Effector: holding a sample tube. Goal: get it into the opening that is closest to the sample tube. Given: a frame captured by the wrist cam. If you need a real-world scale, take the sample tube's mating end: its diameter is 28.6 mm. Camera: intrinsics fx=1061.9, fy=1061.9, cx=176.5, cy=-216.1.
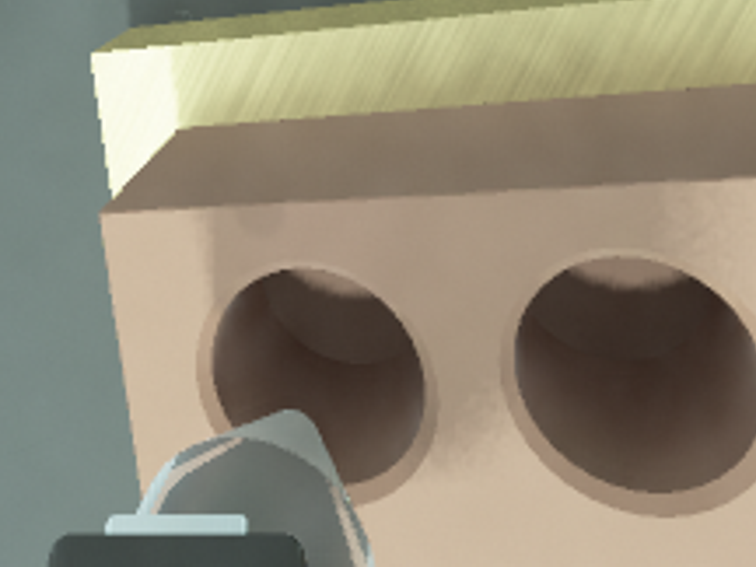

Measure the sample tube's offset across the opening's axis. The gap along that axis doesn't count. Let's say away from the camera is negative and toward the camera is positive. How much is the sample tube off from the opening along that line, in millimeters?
-1.6 mm
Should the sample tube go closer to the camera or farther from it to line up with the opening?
Closer
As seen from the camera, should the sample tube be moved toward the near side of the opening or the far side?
near
